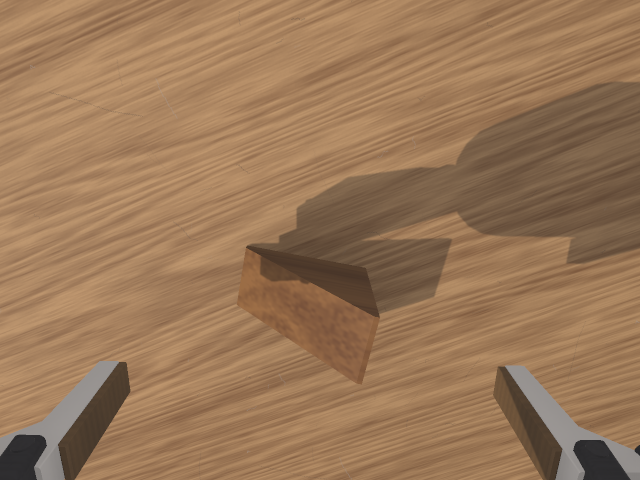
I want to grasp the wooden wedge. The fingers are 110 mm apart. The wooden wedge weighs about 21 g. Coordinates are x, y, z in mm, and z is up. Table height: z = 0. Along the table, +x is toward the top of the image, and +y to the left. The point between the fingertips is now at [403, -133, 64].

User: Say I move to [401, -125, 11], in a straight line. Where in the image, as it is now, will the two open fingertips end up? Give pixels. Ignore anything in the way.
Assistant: [161, 301] and [425, 305]

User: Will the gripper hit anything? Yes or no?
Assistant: No

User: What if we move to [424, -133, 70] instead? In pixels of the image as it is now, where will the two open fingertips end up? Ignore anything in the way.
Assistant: [109, 321] and [512, 326]

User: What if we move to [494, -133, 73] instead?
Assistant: [57, 40] and [560, 50]
